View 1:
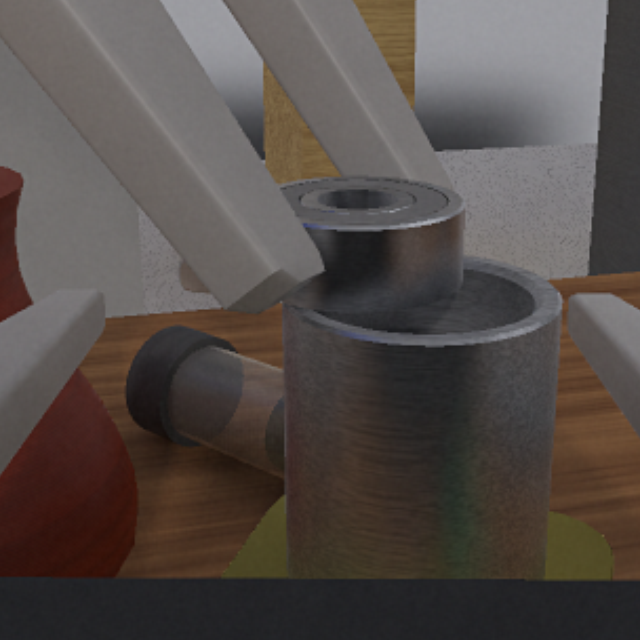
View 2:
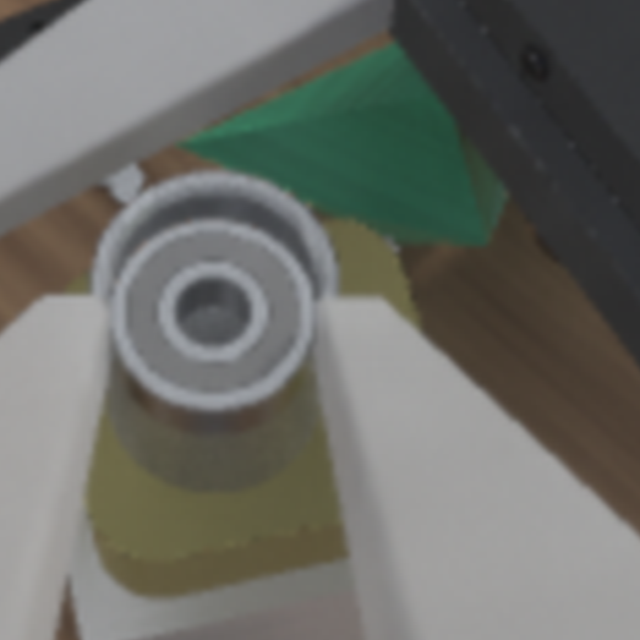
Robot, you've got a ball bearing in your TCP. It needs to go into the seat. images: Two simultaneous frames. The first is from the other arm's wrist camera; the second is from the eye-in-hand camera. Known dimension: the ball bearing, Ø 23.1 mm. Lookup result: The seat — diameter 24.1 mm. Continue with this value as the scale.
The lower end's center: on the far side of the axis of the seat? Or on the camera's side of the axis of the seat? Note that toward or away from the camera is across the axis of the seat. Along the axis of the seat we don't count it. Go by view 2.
Camera's side
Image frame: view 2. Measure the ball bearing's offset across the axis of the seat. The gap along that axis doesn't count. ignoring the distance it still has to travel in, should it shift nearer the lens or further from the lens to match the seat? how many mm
further from the lens, 8.0 mm
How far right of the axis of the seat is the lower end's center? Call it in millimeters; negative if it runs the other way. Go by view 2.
-0.3
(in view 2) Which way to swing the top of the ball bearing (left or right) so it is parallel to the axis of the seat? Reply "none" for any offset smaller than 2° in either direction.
none
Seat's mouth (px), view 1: [421, 290]
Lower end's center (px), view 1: [357, 276]
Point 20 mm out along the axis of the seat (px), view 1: [425, 102]
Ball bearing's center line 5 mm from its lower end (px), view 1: [357, 233]
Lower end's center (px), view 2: [212, 341]
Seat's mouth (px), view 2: [215, 279]
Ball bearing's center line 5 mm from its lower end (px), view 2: [212, 324]
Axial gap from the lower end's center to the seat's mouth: 0.2 mm
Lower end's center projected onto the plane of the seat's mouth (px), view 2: [212, 342]
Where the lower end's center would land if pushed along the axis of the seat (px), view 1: [357, 278]
